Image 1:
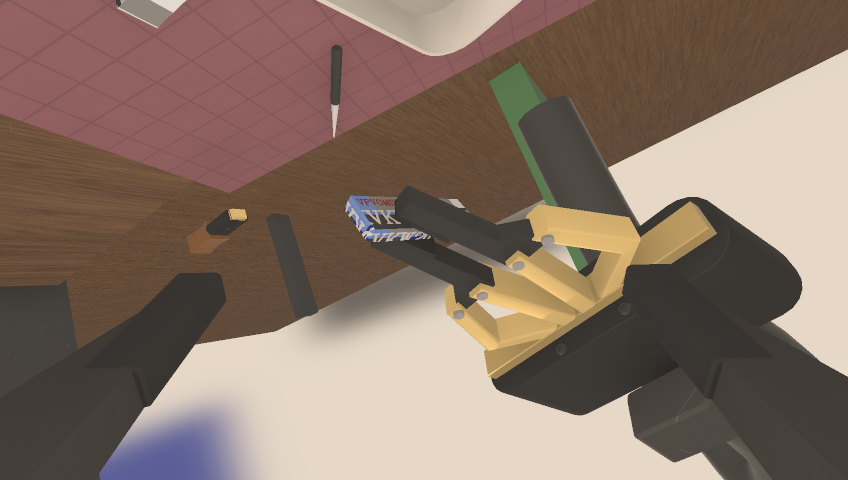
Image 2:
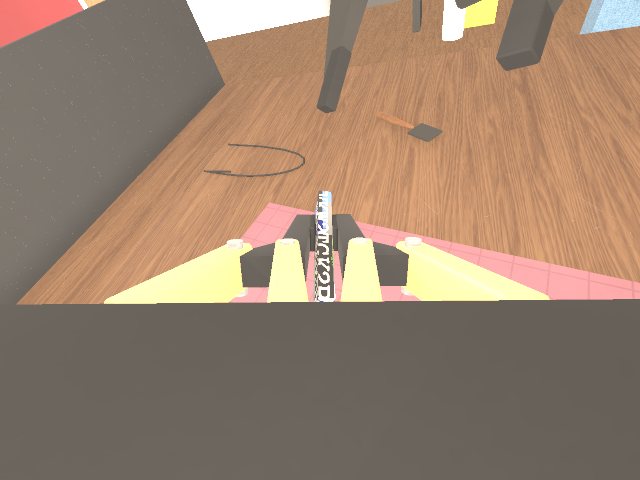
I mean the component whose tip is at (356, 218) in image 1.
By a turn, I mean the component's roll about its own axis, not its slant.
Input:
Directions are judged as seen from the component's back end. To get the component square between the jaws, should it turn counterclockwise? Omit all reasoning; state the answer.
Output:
Yes

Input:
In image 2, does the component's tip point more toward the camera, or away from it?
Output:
Away

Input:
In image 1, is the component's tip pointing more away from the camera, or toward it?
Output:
Toward

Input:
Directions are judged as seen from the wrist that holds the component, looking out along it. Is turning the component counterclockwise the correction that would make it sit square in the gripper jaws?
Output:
Yes

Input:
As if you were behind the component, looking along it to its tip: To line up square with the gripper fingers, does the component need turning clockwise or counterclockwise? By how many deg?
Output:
9° counterclockwise
